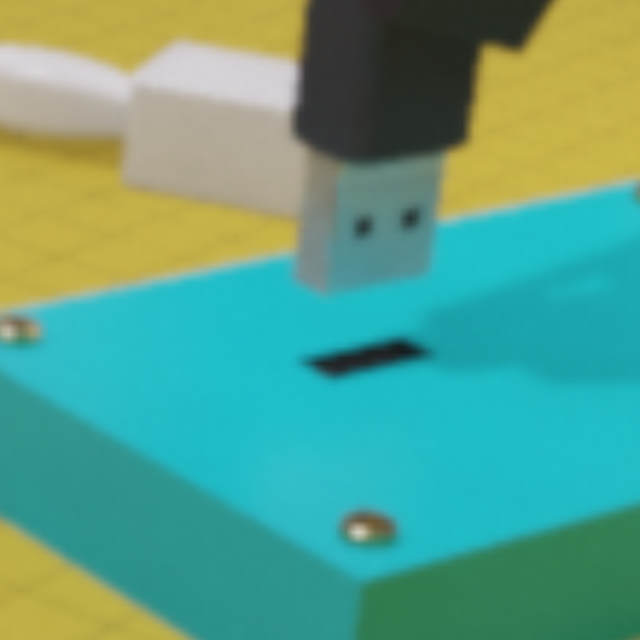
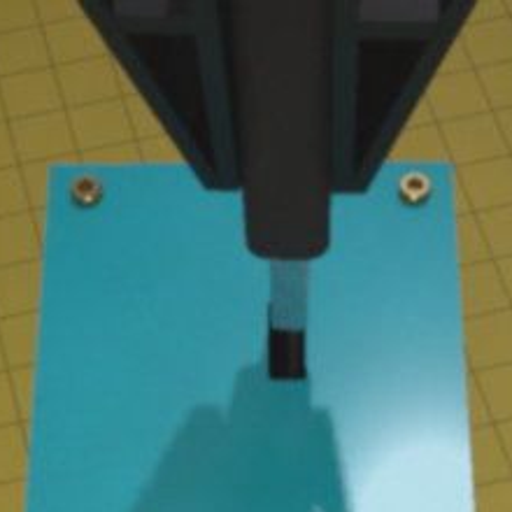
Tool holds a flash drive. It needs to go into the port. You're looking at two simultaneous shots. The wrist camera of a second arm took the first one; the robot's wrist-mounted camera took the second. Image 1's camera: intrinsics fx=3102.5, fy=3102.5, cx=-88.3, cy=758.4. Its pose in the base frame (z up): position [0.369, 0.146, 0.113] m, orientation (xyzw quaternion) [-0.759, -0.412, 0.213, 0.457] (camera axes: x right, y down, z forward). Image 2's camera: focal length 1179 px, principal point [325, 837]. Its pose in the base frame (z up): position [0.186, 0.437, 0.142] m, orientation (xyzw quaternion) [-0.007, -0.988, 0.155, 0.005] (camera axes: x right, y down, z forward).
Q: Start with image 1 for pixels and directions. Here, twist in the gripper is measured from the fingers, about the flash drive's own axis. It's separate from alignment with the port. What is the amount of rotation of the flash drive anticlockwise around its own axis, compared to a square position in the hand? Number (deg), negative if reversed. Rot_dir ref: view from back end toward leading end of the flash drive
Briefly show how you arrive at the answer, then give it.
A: Across its leading end, its midline runs from [306, 288] to [414, 267]
Square in the fingers, that would run from [306, 288] to [414, 267]
So it's rolled about 0°
Final answer: 0
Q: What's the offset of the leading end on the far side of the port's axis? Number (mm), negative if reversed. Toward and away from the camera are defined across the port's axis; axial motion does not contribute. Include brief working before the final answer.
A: Image 1: leading end at [361, 278], port at [367, 357]
Image 2: leading end at [290, 291], port at [287, 340]
Let g be the gap along the axis, d the offset away from image 1's camera, and s the offset to the right in image 1
s ≈ -1.4 mm
In image 1 it looks 6.6 mm out along the axis: 0.93 g + 0.36 d = 6.6
In image 2 it looks 5.7 mm out along the axis: 0.65 g - 0.54 d - 0.53 s = 5.7
Solving: g = 7.3 mm, d = -0.4 mm
Final answer: -0.4
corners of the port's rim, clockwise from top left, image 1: [292, 360], [400, 335], [440, 355], [332, 380]
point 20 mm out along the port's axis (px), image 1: [397, 134]
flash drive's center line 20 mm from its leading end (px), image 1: [391, 48]
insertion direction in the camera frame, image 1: [-0.05, 0.87, 0.49]
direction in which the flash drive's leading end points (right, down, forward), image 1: [-0.05, 0.87, 0.49]
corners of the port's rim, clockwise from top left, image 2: [267, 301], [305, 301], [306, 380], [267, 380]
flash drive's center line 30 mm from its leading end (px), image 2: [285, 73]
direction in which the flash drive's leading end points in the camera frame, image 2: [-0.01, 0.31, 0.95]
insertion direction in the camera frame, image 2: [-0.01, 0.31, 0.95]
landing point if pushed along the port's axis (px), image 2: [292, 332]
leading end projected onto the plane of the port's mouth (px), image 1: [350, 357]
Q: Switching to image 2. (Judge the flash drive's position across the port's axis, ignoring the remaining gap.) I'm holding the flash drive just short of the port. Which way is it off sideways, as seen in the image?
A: Right.
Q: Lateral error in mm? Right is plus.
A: 0.7 mm
